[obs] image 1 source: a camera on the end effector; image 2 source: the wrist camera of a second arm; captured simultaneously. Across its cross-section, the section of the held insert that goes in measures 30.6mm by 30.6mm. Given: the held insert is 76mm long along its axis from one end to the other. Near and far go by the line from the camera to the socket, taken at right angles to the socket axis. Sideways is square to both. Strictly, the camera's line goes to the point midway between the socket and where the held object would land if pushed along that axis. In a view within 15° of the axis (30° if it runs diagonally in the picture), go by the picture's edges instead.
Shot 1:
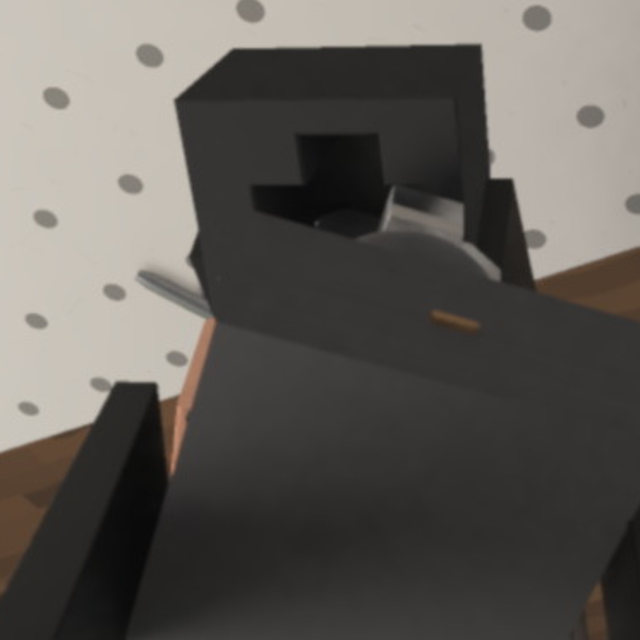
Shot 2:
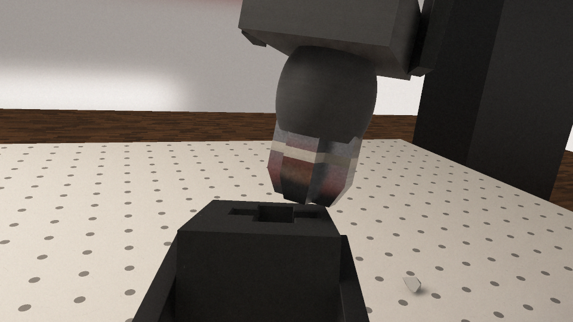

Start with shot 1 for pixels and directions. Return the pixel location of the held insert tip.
(402, 246)
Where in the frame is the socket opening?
(348, 222)
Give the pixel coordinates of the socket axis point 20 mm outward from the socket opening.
(317, 277)
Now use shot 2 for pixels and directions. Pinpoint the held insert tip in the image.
(304, 198)
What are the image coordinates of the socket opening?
(275, 212)
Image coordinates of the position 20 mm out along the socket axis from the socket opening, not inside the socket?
(277, 160)
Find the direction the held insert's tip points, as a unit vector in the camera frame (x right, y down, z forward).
[-0.20, 0.97, 0.12]
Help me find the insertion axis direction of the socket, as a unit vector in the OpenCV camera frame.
[-0.05, 1.00, 0.07]
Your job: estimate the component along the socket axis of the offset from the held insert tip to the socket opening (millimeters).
6.2 mm
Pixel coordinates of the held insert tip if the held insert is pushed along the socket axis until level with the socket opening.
(304, 214)
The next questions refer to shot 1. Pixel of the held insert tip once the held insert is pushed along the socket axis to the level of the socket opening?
(410, 230)
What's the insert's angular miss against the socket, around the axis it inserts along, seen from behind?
23 degrees clockwise
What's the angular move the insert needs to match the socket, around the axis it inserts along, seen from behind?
23 degrees counterclockwise
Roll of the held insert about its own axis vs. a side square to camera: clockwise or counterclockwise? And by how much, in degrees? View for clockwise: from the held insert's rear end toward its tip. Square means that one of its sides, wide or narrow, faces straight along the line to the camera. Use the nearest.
Clockwise, 12°
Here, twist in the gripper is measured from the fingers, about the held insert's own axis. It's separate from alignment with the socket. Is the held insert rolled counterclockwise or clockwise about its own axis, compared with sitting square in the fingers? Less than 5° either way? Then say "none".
Clockwise
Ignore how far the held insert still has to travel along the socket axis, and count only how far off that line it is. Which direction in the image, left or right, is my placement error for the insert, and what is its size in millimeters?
Right, 10.1 mm
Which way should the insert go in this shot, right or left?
It should go left.
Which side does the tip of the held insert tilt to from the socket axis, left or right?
Left
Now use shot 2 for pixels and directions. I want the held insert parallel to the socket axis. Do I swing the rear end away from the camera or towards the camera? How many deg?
Away, 3°
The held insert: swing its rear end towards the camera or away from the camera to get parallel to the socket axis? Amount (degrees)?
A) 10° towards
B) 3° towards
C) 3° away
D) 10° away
C
